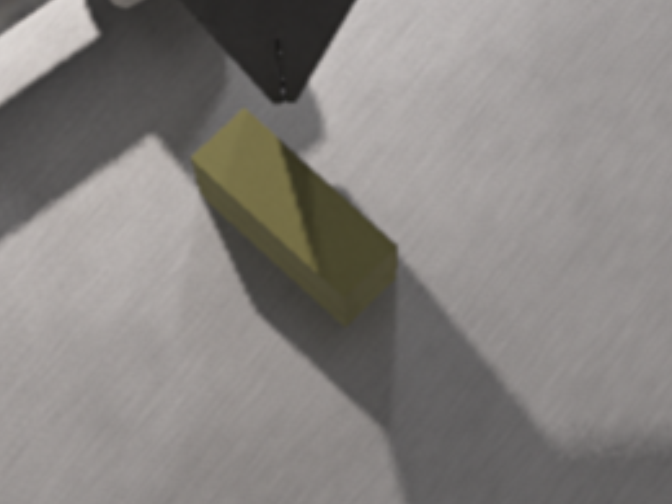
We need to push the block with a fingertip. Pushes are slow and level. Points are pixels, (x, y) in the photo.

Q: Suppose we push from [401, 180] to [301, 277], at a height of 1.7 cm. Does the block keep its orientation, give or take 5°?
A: No.
